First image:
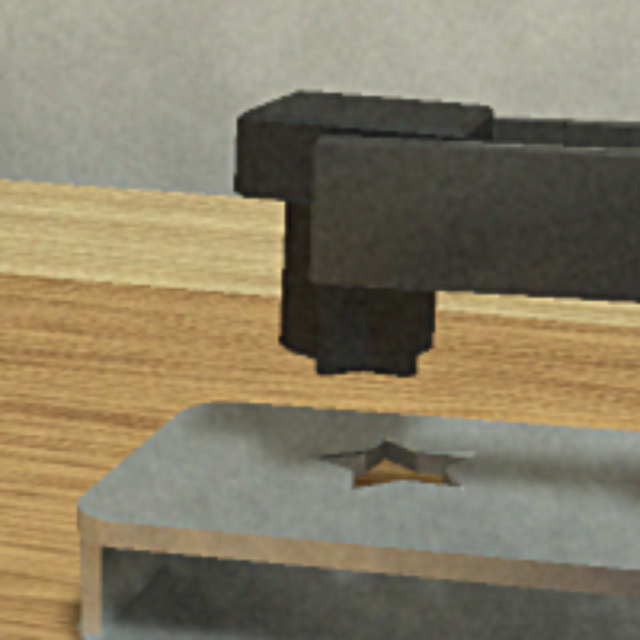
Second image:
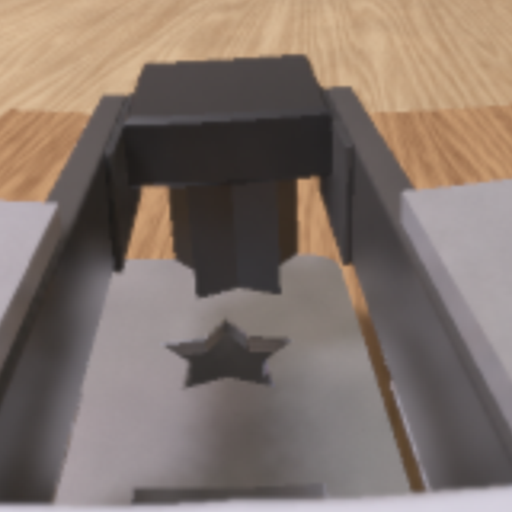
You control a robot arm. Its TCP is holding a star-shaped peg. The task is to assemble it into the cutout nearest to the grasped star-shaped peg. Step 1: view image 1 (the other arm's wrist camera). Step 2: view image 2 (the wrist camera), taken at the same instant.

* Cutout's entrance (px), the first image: (396, 463)
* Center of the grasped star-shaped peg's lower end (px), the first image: (358, 360)
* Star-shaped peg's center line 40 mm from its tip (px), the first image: (372, 112)
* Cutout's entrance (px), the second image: (227, 354)
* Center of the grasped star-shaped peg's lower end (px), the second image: (237, 272)
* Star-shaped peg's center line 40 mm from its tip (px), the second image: (225, 86)
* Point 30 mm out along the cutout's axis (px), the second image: (222, 224)
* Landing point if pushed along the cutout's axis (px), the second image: (239, 335)
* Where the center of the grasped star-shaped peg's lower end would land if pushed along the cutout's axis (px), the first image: (357, 455)
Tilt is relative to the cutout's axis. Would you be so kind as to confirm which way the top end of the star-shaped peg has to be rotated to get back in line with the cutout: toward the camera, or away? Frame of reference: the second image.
Away
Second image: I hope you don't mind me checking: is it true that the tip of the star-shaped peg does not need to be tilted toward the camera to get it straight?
No
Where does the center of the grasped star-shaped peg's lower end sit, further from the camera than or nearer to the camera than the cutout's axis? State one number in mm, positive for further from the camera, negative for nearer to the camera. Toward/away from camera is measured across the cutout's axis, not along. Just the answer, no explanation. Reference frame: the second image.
6.9
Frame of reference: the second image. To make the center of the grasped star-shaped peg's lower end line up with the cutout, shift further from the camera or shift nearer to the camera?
Nearer
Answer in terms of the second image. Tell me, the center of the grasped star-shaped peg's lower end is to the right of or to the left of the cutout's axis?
Right
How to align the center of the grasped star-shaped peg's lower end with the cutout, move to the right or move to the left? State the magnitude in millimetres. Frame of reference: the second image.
Left, 2.6 mm
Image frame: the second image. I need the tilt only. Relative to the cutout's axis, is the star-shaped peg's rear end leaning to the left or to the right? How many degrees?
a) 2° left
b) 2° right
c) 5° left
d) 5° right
a
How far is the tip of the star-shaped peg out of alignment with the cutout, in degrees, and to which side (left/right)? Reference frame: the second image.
2 degrees, right
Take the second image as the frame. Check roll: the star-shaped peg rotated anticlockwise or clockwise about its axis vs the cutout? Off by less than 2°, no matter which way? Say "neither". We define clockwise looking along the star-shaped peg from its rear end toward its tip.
neither
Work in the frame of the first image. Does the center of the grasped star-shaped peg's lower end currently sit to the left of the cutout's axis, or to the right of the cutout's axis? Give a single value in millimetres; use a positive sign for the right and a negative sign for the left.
-6.3
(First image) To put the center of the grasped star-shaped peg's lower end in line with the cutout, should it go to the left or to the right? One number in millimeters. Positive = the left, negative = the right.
-6.3
